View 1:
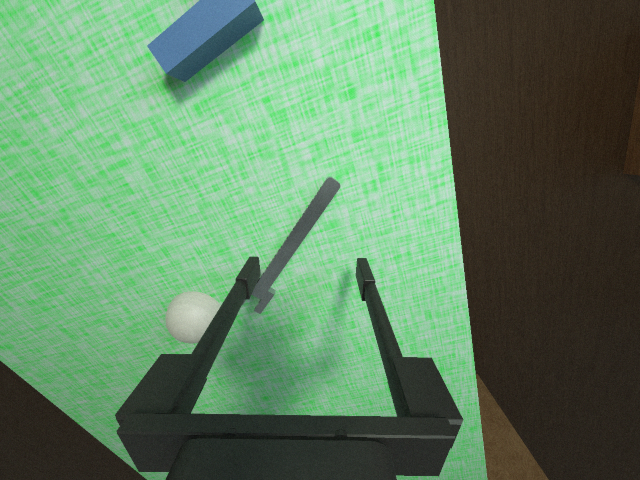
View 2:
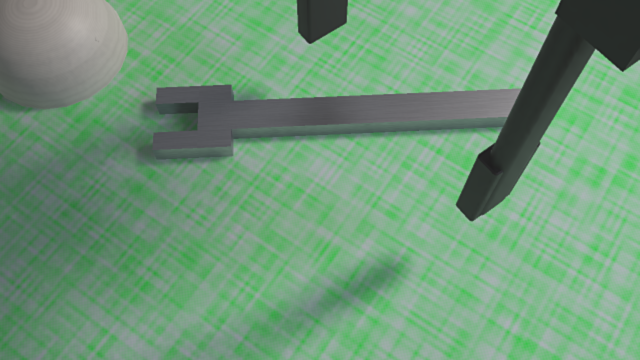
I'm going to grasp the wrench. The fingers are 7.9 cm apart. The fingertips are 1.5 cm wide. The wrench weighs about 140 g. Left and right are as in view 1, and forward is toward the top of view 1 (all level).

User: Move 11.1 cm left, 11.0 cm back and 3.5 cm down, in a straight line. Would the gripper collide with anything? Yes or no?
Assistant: Yes
